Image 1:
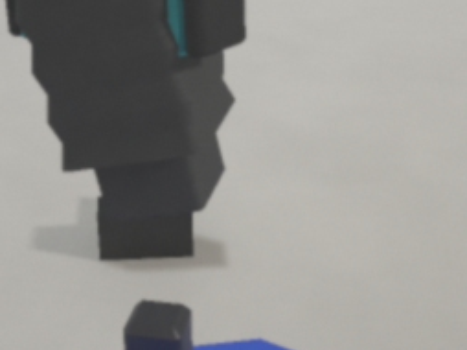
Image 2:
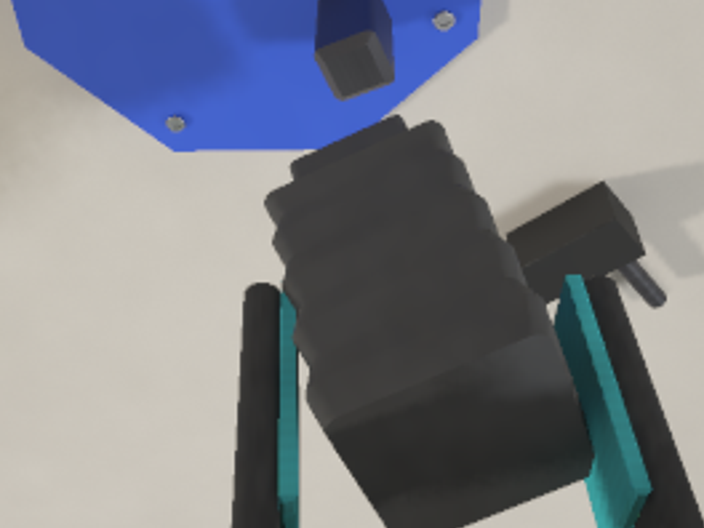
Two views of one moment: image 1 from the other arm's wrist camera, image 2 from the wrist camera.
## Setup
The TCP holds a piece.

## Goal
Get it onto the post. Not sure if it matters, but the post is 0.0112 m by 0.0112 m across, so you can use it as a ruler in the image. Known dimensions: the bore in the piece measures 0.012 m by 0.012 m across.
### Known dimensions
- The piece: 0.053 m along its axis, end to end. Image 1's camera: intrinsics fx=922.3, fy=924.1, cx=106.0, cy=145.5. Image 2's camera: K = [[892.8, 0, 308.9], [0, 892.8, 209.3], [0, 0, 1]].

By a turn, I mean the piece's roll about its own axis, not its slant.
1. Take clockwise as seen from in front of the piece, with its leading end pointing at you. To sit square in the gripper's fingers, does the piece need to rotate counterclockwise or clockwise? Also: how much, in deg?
Counterclockwise, 22 degrees
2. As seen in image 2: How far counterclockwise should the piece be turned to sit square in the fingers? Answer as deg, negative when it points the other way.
-22
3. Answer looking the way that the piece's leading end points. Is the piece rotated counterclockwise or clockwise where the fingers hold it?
Counterclockwise
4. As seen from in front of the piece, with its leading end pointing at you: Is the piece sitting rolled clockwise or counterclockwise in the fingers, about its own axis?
Clockwise
